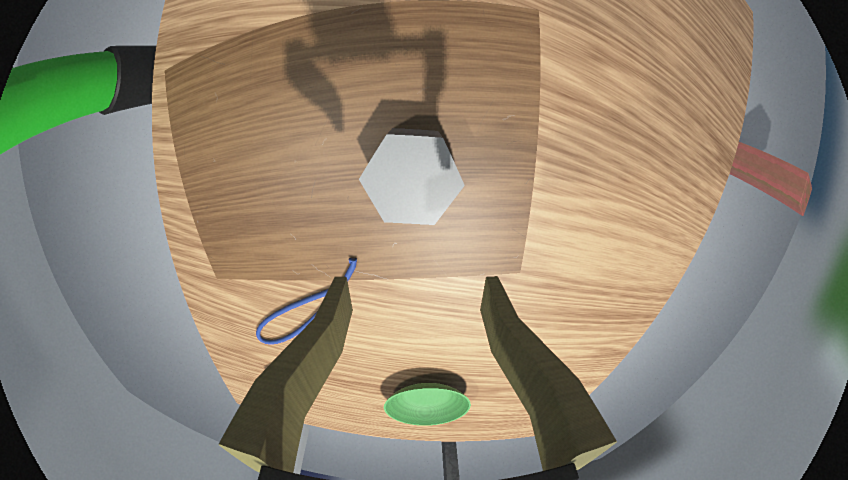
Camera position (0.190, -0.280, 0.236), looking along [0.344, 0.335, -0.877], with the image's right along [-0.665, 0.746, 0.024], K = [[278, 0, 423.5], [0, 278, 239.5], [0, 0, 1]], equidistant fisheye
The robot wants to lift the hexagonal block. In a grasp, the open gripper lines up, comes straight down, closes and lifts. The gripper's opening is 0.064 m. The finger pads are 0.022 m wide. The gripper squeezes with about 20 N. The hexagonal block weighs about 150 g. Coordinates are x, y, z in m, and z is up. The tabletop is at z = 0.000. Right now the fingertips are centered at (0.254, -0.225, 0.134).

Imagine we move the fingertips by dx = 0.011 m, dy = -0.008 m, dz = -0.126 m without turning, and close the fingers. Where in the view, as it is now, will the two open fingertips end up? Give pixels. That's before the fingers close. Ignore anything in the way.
(365, 204) and (437, 204)

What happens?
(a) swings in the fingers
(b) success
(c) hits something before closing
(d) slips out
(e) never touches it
c

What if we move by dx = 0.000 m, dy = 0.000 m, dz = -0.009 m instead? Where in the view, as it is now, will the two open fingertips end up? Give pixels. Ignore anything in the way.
(353, 283) and (479, 283)

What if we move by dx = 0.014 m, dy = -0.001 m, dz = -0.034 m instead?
(348, 270) and (453, 271)
